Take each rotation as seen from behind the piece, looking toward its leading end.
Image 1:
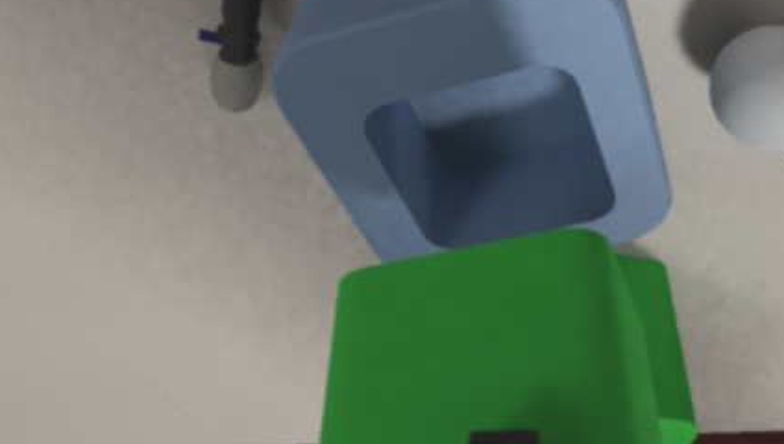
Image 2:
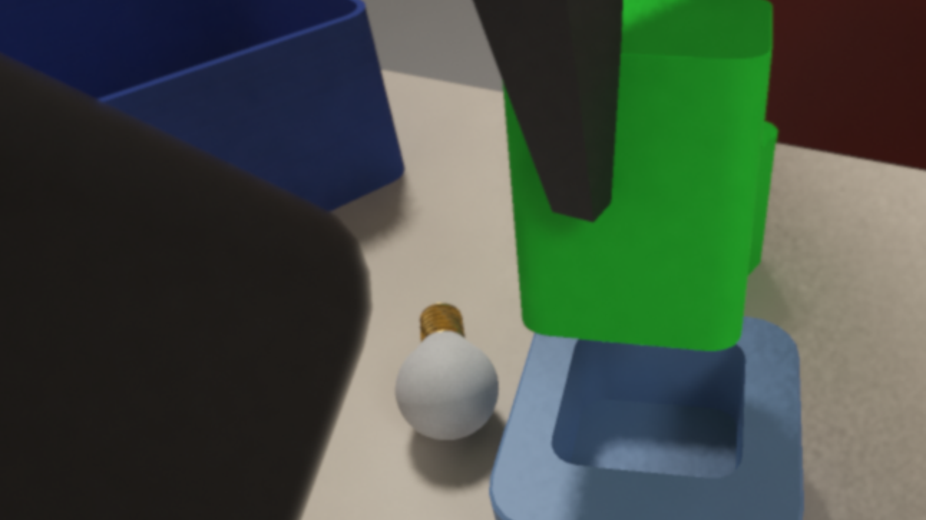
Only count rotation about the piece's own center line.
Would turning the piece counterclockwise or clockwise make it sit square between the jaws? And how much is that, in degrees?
Clockwise, 16.9°

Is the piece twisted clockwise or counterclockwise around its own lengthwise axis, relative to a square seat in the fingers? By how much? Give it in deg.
Counterclockwise, 16.9°
